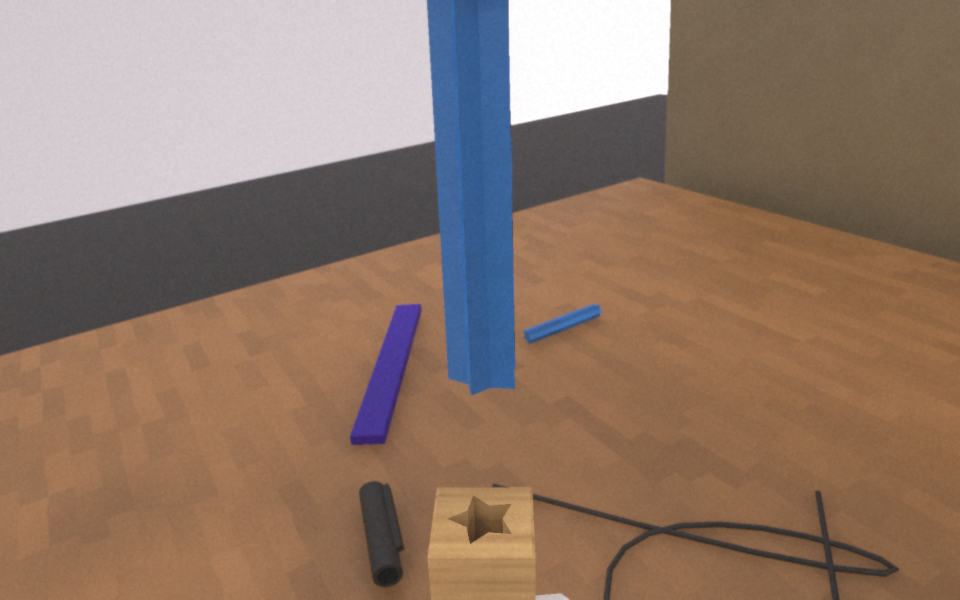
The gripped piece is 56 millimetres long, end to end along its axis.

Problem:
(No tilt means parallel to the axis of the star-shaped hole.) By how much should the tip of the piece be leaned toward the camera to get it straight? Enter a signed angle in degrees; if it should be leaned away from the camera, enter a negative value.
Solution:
-5°

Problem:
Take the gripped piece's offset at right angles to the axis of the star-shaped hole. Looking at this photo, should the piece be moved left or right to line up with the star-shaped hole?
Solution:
It should be moved left.

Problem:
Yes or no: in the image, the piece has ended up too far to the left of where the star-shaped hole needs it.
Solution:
No

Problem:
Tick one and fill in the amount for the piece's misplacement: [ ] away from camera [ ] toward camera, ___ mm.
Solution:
Away from camera, 1.0 mm

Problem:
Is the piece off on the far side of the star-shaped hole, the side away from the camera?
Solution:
Yes
